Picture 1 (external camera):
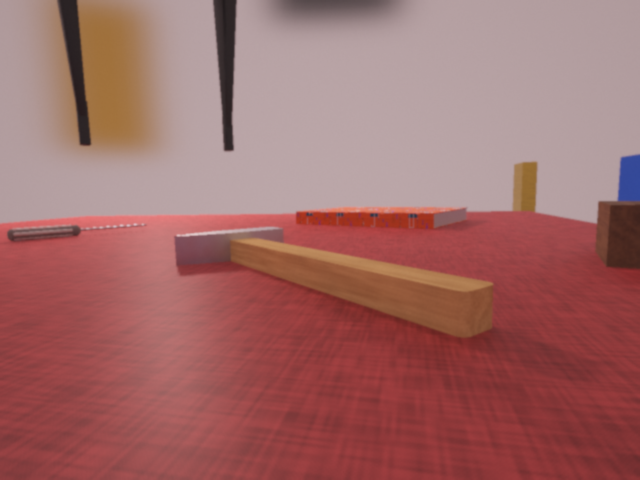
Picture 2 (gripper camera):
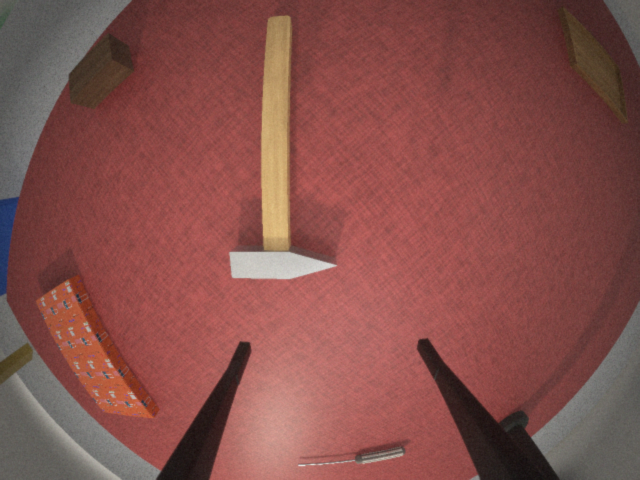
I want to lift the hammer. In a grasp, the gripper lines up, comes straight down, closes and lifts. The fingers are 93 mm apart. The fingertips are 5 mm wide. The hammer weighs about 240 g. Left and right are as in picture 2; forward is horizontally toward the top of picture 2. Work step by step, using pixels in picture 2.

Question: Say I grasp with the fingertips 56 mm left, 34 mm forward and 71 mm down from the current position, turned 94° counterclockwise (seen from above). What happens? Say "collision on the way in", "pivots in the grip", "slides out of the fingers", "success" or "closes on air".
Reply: Open fingertips: (250, 193) and (264, 308)
Their height above the table: 12 mm
Way in: clear.
The fingers overlap it by 9 mm from their tips.
Width at the pads: 21 mm
Once gripped, the pads press on it head-on.
Weight: about 240 g
Center of mass: (273, 242), 19 mm horizontally from the middle of where it's gripped
The pads can hold that.
Answer: success
